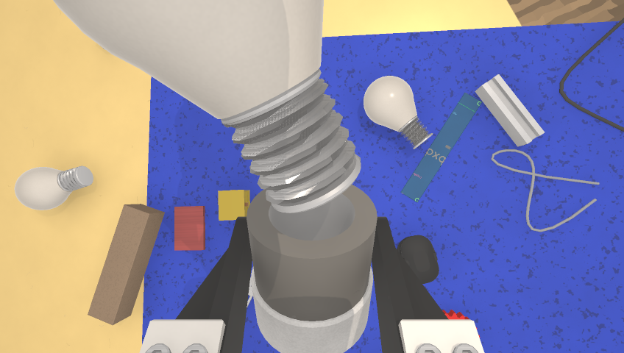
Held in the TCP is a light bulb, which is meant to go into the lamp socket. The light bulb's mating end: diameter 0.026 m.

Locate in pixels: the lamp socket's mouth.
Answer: [311, 210]
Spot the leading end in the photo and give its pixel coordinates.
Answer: [316, 183]
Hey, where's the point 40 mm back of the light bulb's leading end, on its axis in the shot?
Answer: [236, 28]
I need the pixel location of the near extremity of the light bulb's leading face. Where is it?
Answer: [314, 208]
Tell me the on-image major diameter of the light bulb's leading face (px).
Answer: 92 px
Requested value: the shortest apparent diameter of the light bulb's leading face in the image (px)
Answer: 39 px
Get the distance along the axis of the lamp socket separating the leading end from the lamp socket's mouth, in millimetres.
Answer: 17.1 mm
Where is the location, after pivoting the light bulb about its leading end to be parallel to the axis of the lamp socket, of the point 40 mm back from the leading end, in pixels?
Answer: [317, 9]
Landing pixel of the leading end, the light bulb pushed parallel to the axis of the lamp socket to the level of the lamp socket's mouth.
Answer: [316, 233]
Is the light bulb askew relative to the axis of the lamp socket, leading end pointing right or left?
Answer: right
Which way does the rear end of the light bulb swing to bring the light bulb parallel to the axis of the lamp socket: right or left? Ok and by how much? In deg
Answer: right, 25°
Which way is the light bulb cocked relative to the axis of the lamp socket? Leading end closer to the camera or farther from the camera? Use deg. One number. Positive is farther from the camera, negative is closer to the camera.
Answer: -7
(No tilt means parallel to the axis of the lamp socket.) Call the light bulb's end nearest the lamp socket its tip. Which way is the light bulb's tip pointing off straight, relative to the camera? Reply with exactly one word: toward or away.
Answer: toward
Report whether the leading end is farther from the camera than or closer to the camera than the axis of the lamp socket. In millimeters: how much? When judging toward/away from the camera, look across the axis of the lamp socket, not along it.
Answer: closer, 10.5 mm
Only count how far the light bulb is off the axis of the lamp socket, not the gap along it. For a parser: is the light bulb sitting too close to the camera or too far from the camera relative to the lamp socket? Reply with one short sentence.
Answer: It is too close to the camera.
